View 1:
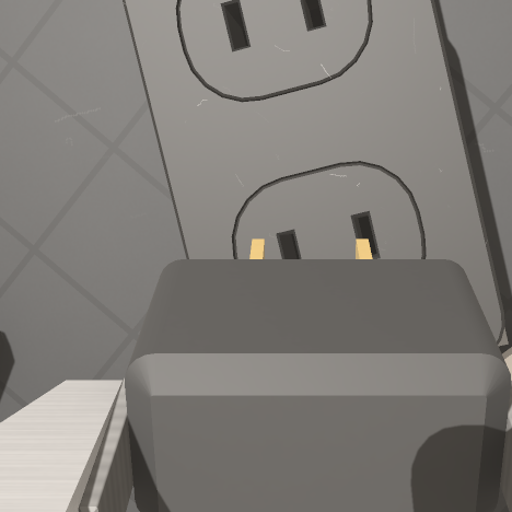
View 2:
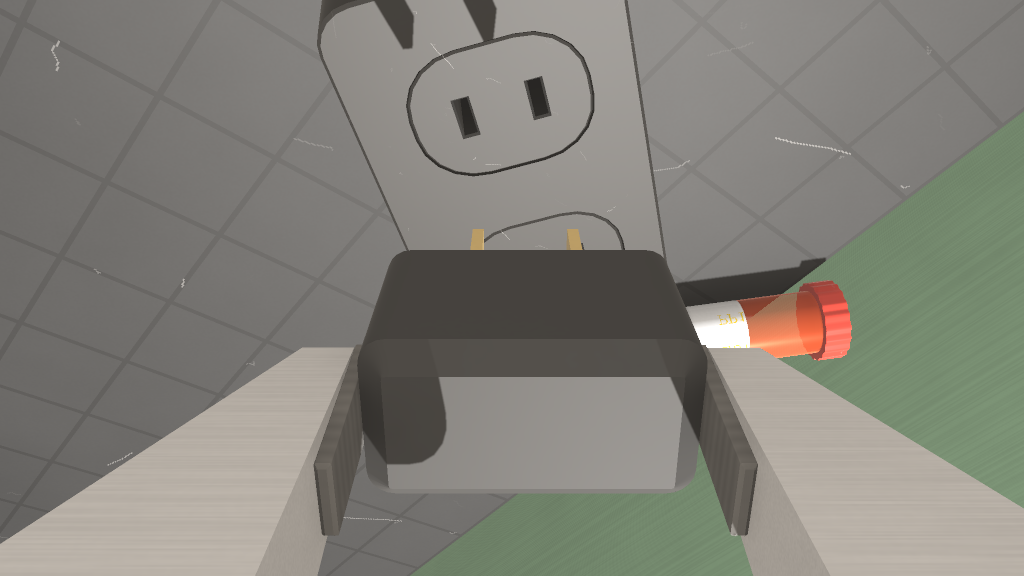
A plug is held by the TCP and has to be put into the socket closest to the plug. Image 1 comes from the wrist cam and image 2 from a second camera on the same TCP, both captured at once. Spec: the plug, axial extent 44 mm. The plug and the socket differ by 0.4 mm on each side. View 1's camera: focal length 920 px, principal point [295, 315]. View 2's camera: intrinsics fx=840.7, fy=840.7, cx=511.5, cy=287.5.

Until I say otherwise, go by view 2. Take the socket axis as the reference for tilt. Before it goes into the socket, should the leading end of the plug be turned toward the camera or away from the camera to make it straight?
toward

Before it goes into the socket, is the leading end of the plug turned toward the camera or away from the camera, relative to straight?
away

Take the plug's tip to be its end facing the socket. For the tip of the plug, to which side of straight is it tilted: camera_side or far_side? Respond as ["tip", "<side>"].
["tip", "far_side"]

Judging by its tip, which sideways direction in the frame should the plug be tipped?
Left

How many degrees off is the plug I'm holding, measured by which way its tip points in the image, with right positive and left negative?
3°

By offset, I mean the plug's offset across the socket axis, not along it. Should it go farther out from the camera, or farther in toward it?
Farther out from the camera, 1.2 mm.

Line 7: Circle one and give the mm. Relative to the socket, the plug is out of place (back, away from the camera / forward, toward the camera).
Forward, toward the camera, 1.2 mm

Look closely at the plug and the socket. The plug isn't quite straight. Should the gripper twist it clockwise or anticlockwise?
anticlockwise

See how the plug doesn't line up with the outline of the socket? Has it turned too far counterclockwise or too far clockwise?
clockwise
